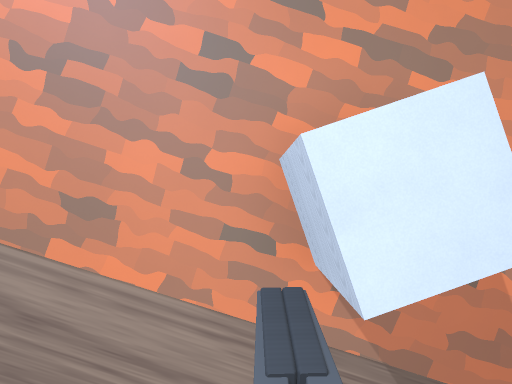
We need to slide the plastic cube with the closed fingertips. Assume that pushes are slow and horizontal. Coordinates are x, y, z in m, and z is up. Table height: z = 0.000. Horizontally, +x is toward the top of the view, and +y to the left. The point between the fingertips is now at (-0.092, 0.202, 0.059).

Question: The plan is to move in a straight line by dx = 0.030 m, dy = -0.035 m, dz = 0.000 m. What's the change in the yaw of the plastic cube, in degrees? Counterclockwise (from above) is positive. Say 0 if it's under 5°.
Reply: 0

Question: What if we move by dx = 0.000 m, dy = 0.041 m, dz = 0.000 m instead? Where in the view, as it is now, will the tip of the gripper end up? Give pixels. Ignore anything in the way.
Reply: (161, 309)
